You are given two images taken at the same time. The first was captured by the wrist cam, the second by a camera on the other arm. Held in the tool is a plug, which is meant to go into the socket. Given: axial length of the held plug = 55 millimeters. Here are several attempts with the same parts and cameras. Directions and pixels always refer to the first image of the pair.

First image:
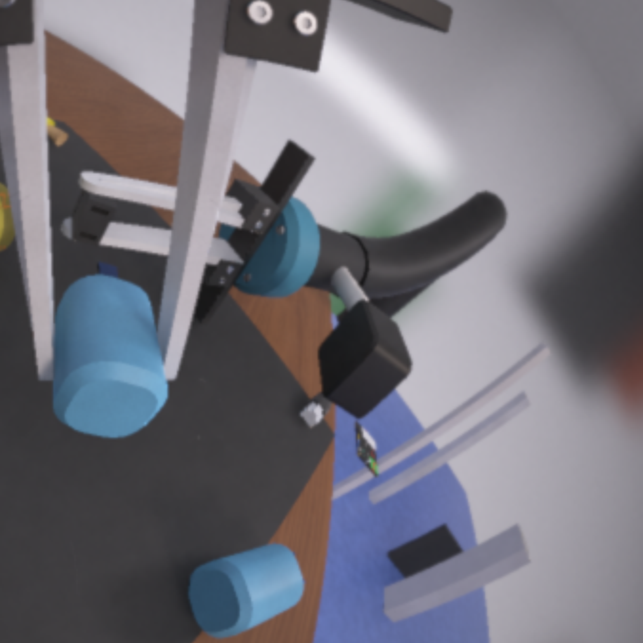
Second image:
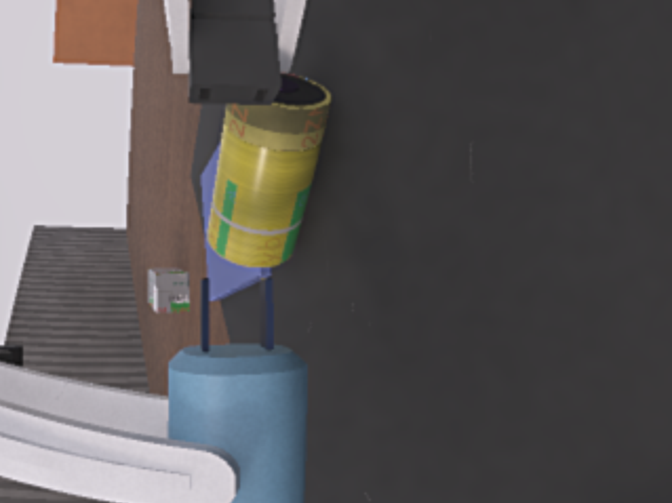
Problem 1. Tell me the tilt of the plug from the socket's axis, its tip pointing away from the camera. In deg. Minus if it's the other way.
0
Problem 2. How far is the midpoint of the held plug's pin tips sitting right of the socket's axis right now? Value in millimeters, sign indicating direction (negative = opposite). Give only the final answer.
0.0
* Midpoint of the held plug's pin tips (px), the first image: [99, 280]
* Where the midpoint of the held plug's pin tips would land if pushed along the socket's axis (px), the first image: [93, 223]

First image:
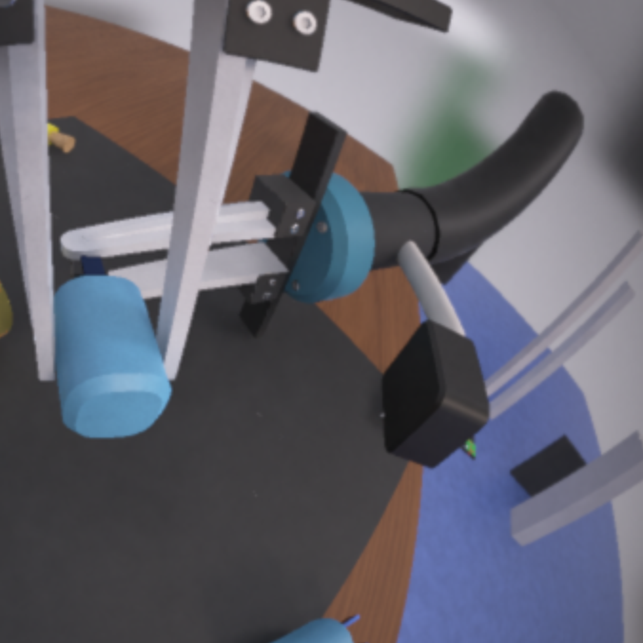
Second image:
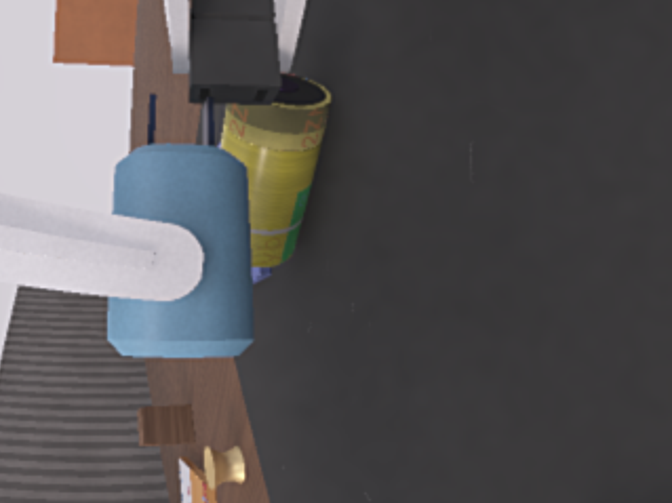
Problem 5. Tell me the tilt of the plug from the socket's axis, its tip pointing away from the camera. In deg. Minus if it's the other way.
-1
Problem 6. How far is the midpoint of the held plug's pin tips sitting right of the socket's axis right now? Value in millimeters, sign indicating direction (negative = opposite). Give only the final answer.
-0.3
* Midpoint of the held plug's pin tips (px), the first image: [87, 271]
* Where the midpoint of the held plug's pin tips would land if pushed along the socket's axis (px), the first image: [86, 269]

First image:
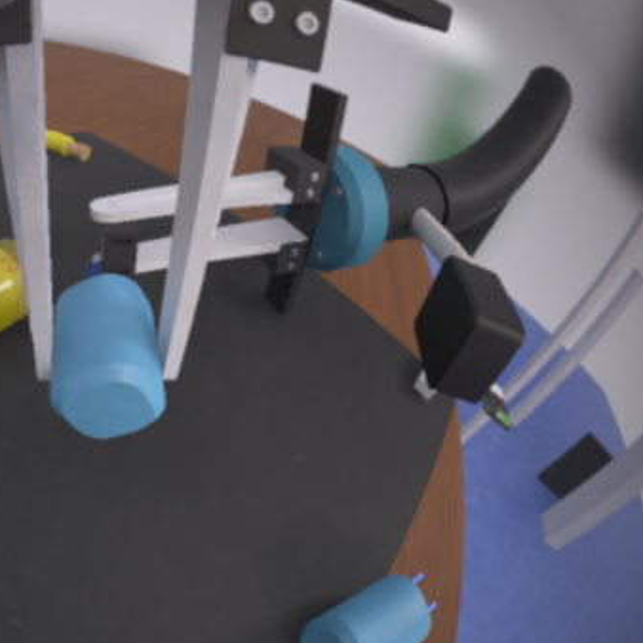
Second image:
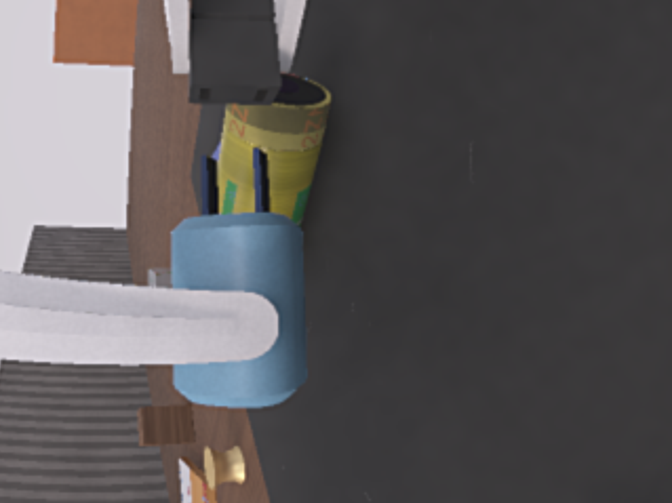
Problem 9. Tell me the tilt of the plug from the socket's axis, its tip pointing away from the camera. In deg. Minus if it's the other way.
-1
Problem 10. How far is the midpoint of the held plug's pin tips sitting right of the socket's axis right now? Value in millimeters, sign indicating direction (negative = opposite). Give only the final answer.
-6.9
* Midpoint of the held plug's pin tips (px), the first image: [102, 277]
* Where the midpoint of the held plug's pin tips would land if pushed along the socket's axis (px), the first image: [100, 259]

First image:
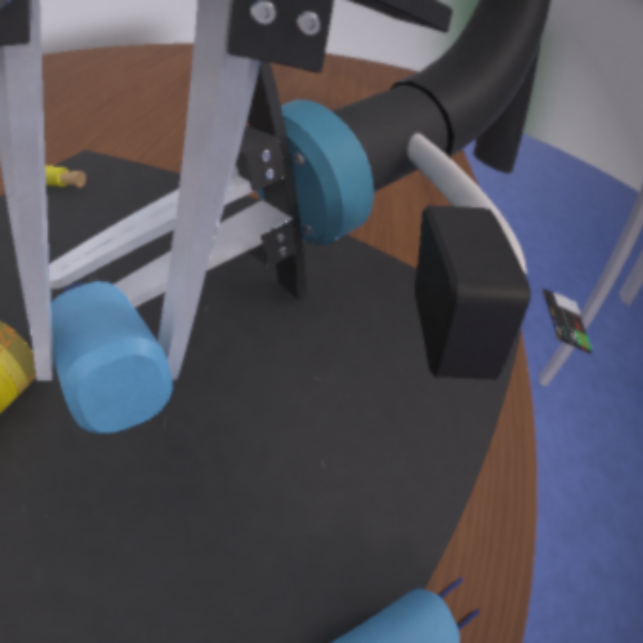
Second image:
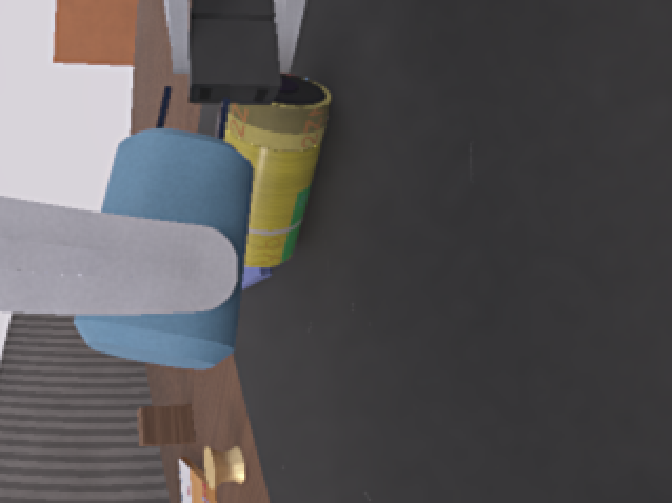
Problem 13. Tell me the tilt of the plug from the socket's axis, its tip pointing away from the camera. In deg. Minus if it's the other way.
13
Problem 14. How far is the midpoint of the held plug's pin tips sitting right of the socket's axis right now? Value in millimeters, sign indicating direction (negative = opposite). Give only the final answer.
-1.1
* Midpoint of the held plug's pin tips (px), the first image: [78, 301]
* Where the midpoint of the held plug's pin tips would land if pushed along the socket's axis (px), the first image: [78, 297]
